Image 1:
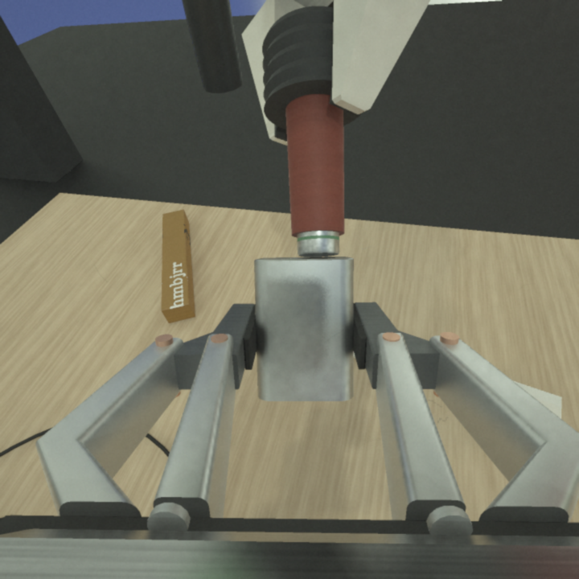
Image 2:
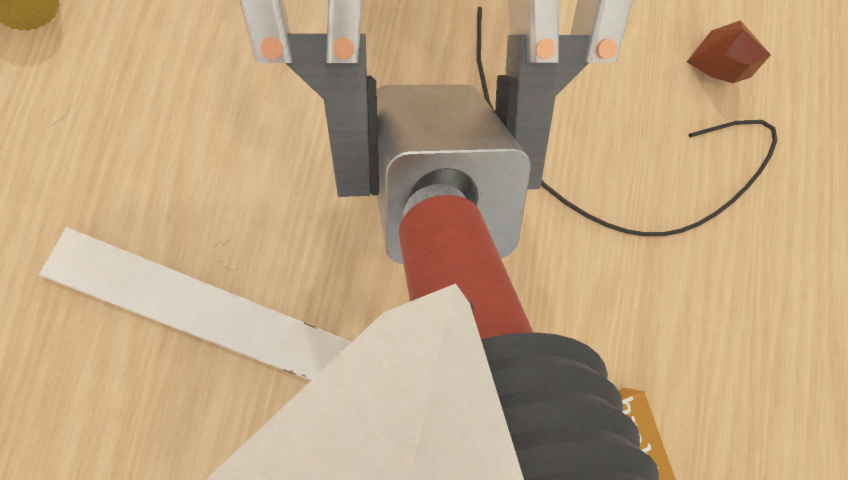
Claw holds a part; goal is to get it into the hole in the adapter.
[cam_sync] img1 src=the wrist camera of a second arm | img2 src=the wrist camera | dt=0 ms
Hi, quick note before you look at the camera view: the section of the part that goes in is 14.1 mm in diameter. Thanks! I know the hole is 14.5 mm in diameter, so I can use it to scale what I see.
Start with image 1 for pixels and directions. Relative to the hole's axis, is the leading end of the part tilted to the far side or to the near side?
near side
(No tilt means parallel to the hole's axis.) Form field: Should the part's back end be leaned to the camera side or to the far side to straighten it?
The back end should be leaned 7° to the camera side.
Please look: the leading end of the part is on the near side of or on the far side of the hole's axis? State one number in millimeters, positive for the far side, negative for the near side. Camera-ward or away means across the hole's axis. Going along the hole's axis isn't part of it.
1.7
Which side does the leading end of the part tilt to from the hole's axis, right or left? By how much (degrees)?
1° right
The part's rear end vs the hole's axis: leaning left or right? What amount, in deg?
1° left
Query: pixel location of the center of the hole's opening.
(313, 258)
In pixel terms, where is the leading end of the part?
(318, 254)
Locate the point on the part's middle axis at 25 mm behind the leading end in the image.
(316, 180)
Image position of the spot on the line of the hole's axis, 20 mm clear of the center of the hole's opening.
(312, 196)
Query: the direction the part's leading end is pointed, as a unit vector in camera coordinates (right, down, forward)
[0.03, 1.00, -0.01]
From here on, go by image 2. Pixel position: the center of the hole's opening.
(443, 200)
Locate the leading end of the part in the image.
(435, 210)
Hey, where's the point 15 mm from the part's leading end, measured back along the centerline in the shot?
(449, 256)
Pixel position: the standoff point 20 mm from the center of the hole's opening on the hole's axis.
(463, 252)
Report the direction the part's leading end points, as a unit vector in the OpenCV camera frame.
[-0.16, -0.64, 0.75]
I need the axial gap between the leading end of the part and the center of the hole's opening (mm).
1.0
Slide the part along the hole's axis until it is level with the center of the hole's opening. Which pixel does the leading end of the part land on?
(434, 207)
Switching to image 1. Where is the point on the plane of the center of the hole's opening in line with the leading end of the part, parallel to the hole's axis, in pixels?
(318, 257)
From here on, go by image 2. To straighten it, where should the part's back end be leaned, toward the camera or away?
It should be leaned toward the camera.
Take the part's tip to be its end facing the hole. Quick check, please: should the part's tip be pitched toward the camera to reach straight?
No
